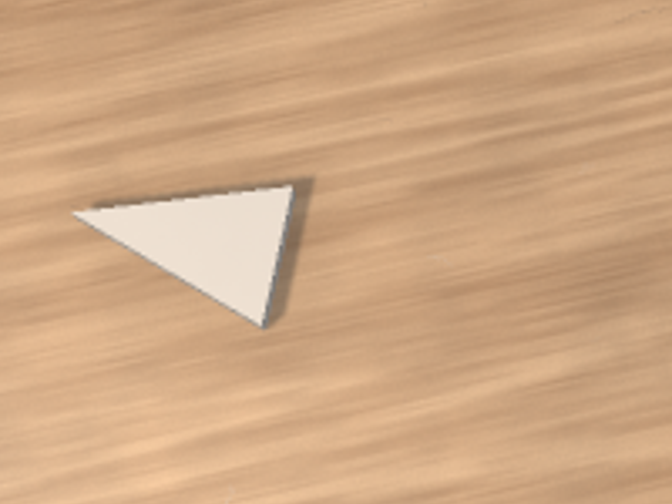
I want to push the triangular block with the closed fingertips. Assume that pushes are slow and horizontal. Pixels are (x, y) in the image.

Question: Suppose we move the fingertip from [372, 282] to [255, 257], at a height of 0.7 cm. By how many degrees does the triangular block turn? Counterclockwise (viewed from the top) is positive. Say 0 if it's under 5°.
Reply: 0
